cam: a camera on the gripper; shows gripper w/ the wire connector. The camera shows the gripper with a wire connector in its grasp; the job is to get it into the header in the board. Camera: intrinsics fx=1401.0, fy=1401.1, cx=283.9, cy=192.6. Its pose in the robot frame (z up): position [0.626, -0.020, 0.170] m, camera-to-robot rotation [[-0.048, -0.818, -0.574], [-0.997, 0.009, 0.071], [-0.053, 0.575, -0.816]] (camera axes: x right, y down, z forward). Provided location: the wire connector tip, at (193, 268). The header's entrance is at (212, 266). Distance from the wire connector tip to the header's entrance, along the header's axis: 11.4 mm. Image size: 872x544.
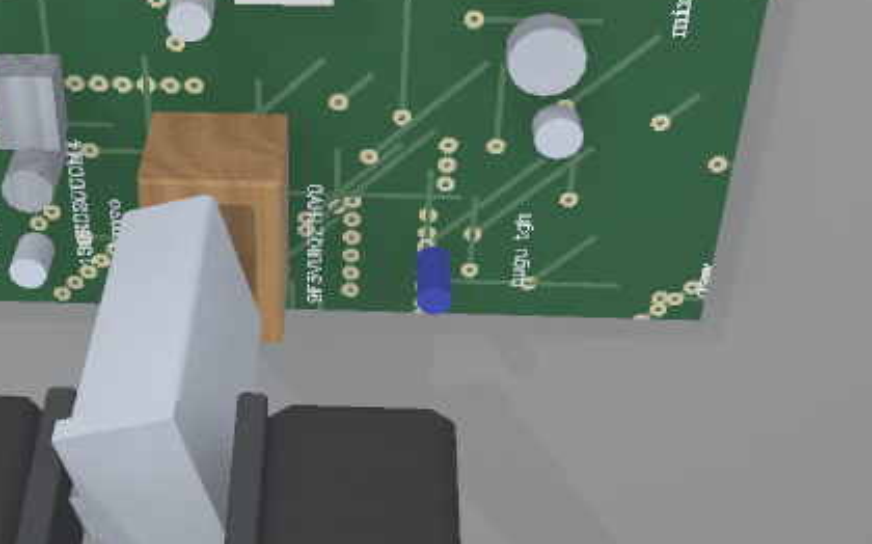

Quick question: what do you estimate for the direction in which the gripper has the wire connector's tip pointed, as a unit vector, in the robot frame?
[-0.01, 0.00, -1.00]

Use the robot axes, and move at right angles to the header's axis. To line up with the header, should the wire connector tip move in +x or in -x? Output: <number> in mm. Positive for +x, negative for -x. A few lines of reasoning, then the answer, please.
Move right ≈ 1.7 mm, along [-0.21, -0.98, 0.00]
Move away from the camera ≈ 8.6 mm, along [-0.98, 0.21, 0.00]
x: 1.7 × -0.21 + 8.6 × -0.98 = -8.8 mm
Answer: -8.8

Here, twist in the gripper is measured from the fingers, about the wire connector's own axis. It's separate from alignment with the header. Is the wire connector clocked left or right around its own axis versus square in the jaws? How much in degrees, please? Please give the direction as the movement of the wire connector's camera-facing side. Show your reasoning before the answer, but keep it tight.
Across its tip, its midline runs from (149, 277) to (239, 258)
Square in the fingers, that would run from (146, 266) to (241, 269)
So it's rolled about 16° left
Answer: 16 deg left

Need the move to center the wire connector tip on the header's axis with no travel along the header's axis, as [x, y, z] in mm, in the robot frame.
[-8.8, 0.1, 0.0]

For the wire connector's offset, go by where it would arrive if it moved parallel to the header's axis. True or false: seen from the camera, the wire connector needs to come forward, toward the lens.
False

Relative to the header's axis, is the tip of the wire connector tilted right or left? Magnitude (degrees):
0 deg

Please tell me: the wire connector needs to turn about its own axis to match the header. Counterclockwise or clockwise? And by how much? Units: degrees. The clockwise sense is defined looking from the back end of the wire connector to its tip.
16 deg clockwise
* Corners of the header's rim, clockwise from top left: (164, 202), (255, 205), (258, 326), (173, 323)
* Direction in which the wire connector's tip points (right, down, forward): [0.05, -0.56, 0.82]
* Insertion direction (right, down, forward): [0.05, -0.58, 0.82]
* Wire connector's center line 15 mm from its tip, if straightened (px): (174, 383)
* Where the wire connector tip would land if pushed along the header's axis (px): (206, 194)
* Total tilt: 1 deg
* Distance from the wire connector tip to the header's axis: 8.8 mm
